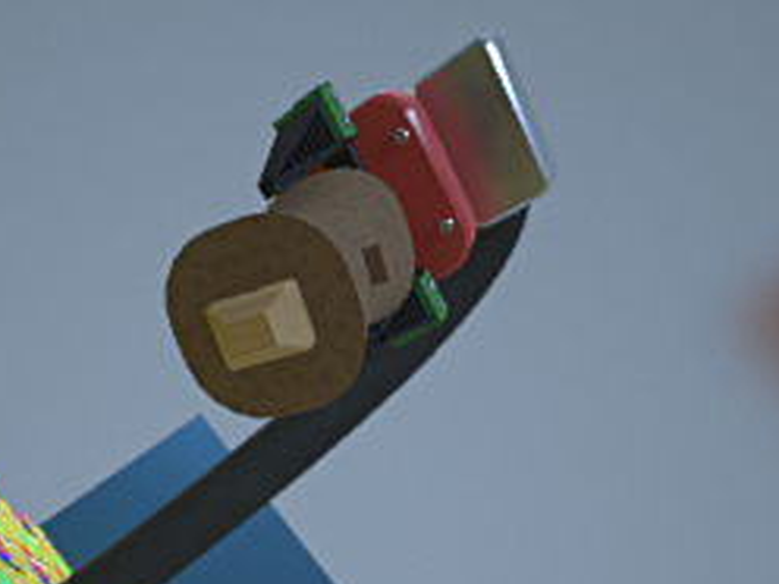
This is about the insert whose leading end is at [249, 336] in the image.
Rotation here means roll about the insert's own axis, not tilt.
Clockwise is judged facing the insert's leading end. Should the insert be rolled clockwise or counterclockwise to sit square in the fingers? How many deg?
counterclockwise, 13°

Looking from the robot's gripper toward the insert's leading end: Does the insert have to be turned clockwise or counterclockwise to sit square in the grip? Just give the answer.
clockwise

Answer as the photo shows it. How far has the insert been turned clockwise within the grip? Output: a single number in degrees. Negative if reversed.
+13

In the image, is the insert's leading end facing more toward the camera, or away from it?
toward
